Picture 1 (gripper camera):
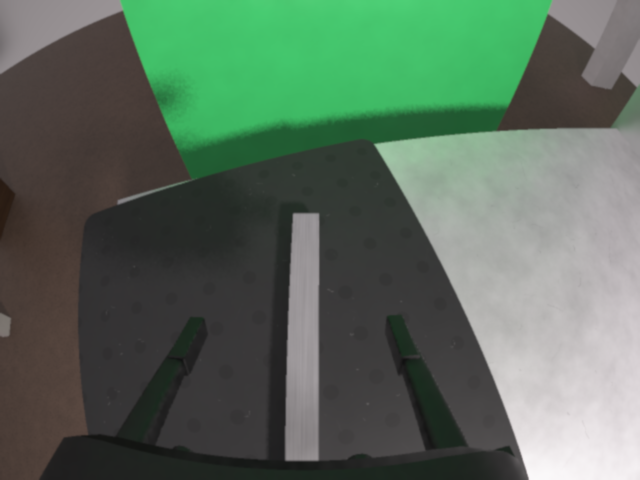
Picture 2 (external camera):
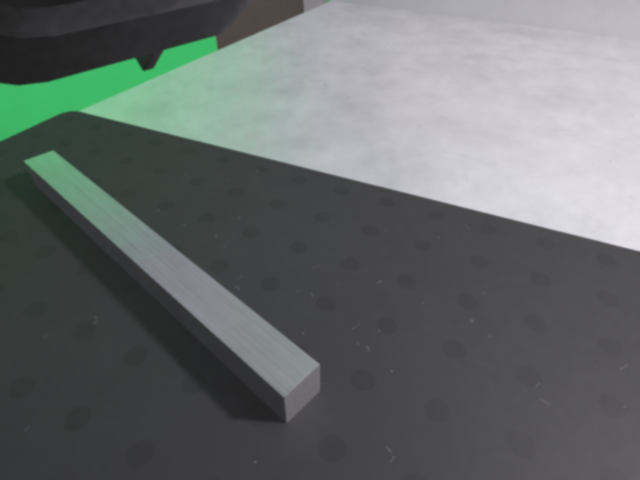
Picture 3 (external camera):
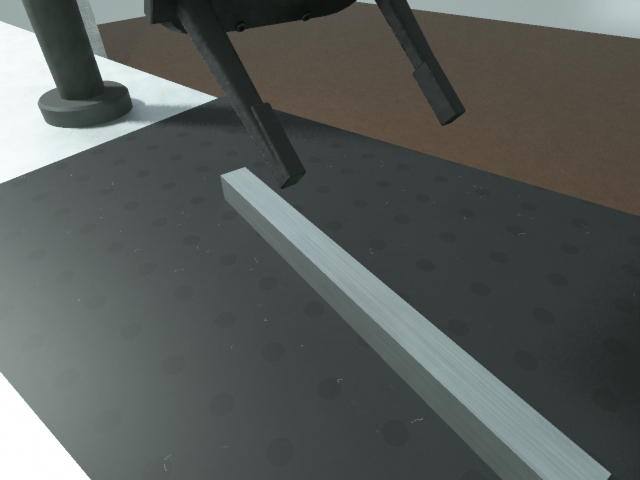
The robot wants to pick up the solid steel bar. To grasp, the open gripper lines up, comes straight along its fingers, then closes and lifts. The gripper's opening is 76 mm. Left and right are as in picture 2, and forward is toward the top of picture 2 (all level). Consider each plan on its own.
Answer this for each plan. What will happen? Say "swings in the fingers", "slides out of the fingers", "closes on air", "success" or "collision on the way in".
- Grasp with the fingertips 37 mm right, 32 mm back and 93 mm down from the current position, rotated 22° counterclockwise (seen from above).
swings in the fingers
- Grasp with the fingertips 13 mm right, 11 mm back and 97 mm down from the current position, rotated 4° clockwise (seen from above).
success
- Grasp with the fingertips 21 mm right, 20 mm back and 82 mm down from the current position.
success
